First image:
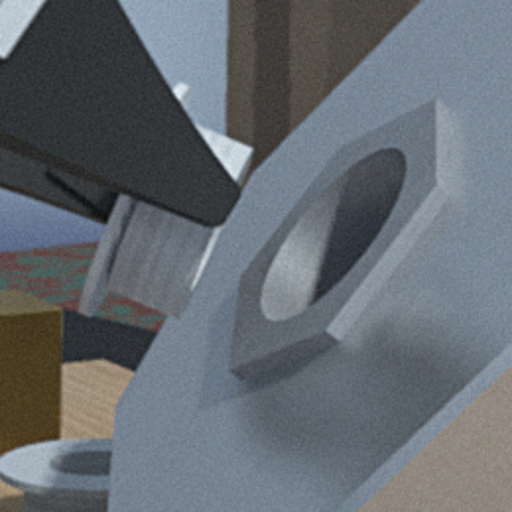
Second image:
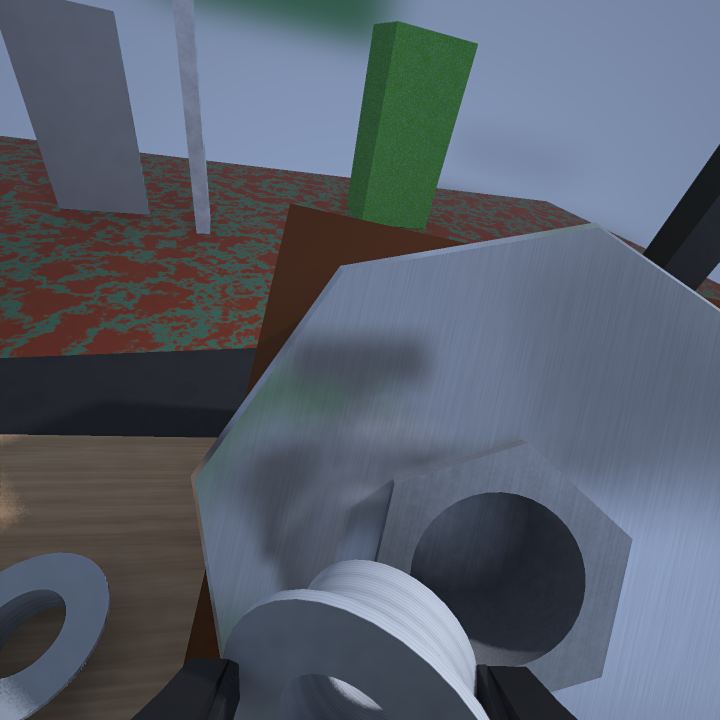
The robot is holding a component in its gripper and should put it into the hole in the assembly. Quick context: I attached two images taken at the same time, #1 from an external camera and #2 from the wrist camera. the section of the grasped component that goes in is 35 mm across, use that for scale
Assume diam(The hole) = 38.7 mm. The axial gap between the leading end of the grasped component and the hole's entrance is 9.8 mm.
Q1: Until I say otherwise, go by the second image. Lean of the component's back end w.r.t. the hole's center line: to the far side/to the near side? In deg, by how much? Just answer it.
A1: Far side, 2 degrees

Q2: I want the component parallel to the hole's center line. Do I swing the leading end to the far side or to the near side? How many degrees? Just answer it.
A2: Far side, 2 degrees

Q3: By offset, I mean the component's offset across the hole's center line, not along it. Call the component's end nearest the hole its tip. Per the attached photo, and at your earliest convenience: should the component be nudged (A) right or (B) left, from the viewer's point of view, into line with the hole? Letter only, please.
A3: A
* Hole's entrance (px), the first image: [332, 232]
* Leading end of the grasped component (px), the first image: [216, 234]
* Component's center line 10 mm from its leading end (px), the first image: [167, 213]
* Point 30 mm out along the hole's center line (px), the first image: [207, 132]
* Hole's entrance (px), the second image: [497, 579]
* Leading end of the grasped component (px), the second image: [382, 644]
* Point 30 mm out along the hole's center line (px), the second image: [583, 714]
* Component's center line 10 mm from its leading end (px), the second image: [363, 696]
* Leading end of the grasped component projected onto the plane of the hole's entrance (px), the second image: [379, 609]
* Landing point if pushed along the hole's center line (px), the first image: [254, 264]
